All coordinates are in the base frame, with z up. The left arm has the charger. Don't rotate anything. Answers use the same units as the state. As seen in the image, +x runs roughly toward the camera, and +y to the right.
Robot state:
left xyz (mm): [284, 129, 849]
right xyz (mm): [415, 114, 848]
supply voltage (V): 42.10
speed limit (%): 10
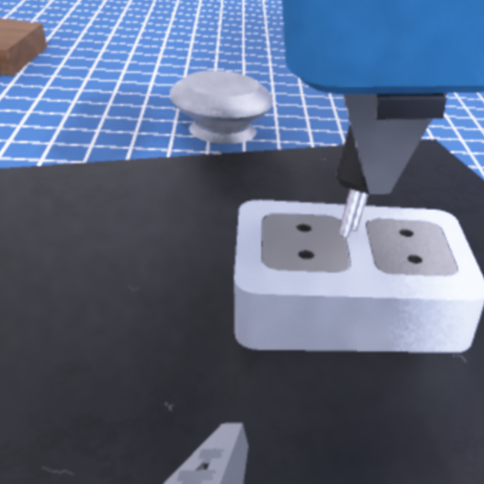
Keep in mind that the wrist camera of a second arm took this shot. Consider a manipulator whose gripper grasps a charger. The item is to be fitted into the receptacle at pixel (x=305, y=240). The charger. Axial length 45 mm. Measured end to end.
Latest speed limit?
10%
